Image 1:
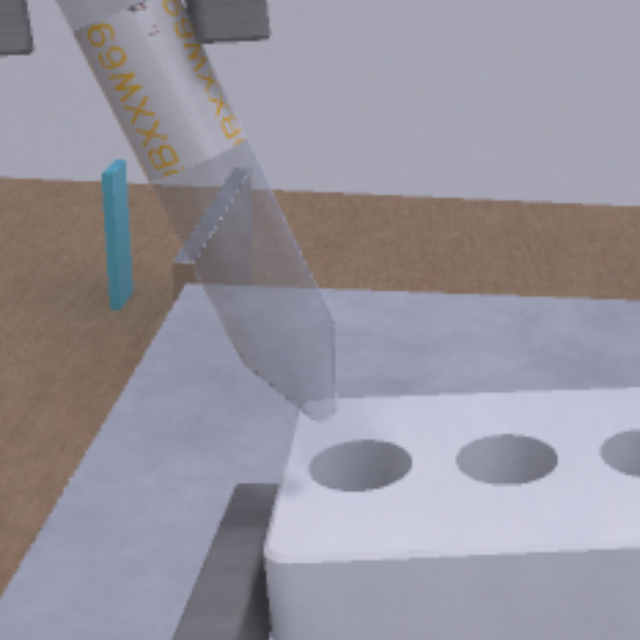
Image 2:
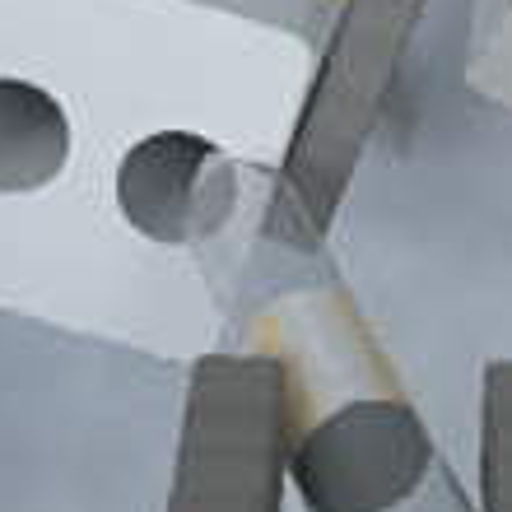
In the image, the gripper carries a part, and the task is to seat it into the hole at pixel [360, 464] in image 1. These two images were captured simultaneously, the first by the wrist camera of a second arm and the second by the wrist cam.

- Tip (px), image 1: (325, 415)
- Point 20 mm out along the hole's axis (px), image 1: (353, 340)
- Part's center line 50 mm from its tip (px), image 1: (153, 68)
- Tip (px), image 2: (215, 164)
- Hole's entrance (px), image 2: (176, 188)
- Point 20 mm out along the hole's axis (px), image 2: (155, 249)
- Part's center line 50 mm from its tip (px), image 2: (340, 414)
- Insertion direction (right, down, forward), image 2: [0.03, -0.29, 0.96]
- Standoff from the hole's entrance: 13.1 mm
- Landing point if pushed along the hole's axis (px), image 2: (225, 128)
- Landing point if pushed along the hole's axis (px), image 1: (331, 499)
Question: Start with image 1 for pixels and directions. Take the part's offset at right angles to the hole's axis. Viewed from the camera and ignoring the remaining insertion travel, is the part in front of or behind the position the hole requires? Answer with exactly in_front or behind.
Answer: in_front
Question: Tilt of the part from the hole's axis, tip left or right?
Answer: Right
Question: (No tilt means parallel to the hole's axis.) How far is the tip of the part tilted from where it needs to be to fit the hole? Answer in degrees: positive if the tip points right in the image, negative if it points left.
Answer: +20°
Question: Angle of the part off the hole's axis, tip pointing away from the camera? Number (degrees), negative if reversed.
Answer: -5
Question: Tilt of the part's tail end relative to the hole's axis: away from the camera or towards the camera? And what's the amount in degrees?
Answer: Away, 5°
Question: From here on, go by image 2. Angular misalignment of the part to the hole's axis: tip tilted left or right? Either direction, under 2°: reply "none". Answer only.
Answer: Left
